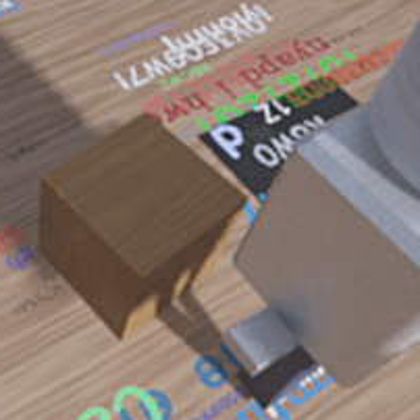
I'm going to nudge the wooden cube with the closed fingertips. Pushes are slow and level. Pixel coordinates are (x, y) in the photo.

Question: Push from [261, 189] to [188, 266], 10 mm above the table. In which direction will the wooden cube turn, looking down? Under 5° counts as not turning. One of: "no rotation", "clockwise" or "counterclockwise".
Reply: clockwise
